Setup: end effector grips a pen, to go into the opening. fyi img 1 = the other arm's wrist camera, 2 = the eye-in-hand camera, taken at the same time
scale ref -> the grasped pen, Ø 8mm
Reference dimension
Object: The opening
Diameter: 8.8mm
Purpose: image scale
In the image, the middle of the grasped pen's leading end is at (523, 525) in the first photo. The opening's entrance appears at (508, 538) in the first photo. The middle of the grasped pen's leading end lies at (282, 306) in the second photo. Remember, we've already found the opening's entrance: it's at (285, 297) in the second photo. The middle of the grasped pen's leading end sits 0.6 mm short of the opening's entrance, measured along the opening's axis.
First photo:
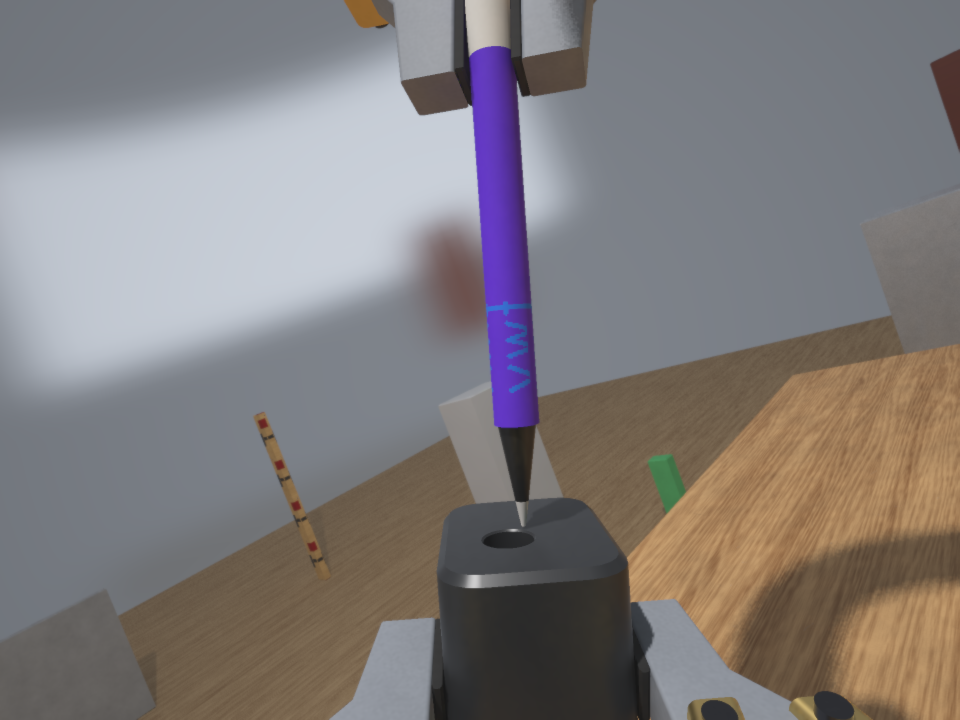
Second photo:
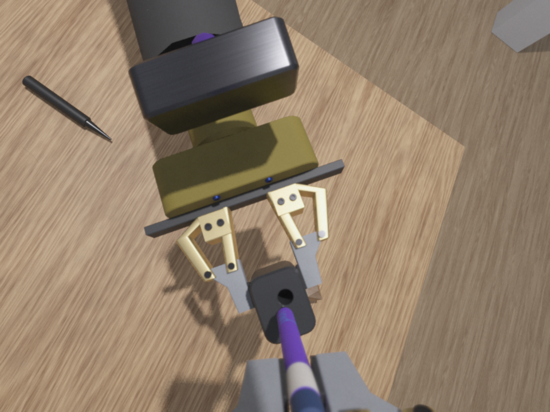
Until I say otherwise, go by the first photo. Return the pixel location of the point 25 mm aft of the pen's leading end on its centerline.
(514, 386)
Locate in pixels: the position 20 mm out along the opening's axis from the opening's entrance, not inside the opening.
(500, 422)
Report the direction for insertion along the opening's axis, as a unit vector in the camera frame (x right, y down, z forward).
[0.07, 1.00, 0.04]
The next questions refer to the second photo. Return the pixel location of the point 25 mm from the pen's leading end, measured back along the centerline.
(285, 319)
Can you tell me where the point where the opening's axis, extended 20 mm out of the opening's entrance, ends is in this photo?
(288, 306)
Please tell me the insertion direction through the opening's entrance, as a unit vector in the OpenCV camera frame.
[-0.04, 0.06, 1.00]
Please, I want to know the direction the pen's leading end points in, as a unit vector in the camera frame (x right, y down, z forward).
[-0.04, 0.06, 1.00]
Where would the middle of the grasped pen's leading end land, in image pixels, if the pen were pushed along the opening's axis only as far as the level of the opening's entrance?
(282, 306)
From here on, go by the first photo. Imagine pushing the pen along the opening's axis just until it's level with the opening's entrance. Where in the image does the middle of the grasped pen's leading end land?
(523, 528)
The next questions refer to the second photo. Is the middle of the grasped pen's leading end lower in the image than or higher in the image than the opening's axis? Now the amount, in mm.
4.9 mm lower
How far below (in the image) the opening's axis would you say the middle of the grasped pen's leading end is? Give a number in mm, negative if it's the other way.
4.9
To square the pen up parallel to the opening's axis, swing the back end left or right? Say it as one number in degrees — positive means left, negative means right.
0.0
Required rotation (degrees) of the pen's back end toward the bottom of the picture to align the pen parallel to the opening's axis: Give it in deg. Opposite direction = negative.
0.0
